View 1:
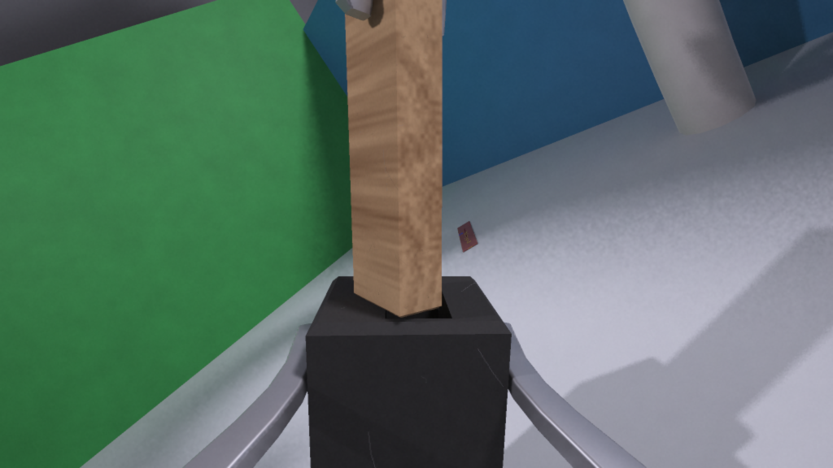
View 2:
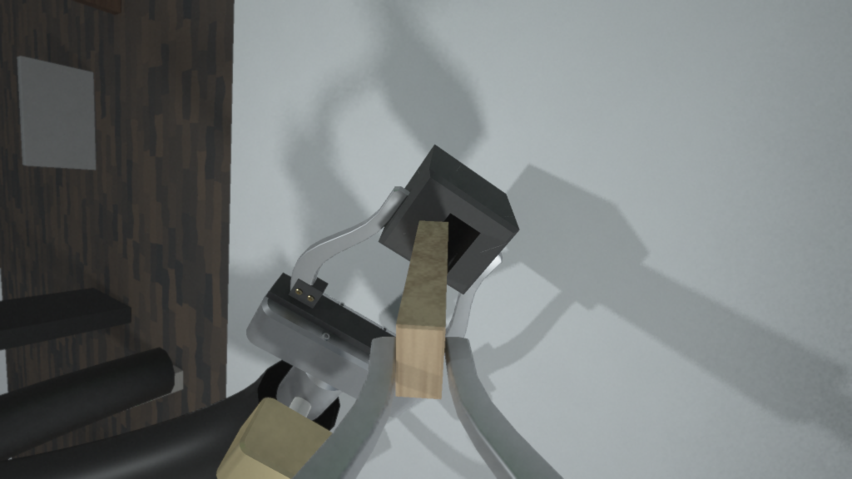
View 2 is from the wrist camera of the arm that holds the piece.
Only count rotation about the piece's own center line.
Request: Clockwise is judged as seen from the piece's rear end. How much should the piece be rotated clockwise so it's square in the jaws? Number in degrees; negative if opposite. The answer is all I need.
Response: -0.1
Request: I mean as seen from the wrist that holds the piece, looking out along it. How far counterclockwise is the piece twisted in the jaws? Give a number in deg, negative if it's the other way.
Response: -0.1
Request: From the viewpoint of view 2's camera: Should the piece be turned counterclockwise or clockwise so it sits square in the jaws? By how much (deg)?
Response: counterclockwise, 0.1°
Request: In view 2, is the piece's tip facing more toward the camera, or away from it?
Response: away
